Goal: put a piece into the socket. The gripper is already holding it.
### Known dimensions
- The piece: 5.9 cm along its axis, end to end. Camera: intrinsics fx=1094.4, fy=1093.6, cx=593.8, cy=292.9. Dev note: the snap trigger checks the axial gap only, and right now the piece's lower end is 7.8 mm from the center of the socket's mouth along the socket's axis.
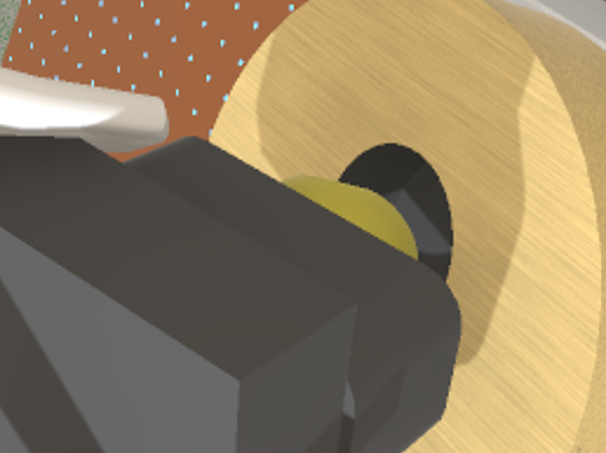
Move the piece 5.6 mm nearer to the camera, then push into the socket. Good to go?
Not yet. That move goes the wrong way. Swing the piece's tail end 26° toward the top of the picture and 8° further from the camera, pivoting on its tip. Shift the piece 5.6 mm further from the camera. Then slide it straight in.
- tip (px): [369, 243]
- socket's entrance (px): [383, 242]
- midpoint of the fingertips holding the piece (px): [150, 360]
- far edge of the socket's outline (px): [321, 237]
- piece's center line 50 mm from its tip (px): [127, 391]
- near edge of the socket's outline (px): [452, 246]
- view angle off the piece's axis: 48°
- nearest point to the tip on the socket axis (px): [348, 239]
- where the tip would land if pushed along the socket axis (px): [404, 246]
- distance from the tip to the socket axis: 5.6 mm
